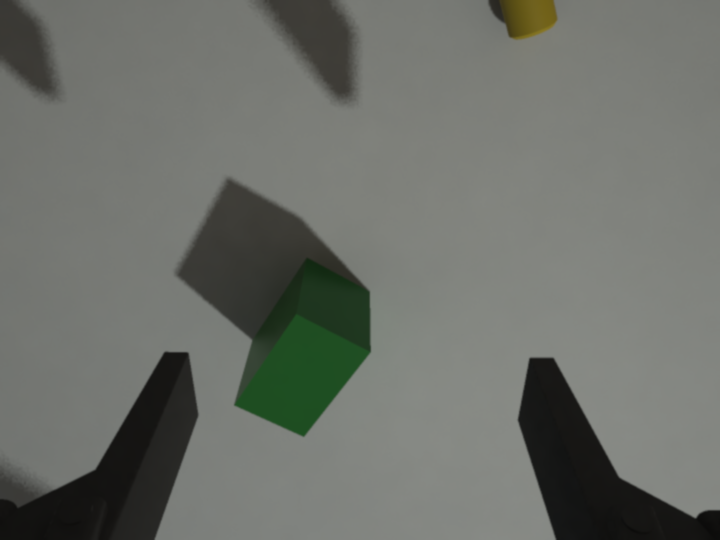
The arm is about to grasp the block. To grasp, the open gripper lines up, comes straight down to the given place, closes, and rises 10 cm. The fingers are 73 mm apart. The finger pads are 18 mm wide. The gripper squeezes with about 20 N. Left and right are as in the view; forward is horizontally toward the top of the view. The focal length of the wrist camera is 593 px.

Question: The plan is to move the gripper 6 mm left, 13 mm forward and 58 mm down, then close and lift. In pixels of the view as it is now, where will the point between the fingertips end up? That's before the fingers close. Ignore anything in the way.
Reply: (339, 225)

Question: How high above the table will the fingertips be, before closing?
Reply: 9 mm

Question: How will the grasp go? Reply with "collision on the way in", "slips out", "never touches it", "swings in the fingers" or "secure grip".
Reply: never touches it

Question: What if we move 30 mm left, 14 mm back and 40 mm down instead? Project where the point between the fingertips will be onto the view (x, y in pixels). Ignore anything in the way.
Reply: (258, 334)

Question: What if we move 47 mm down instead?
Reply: (360, 281)
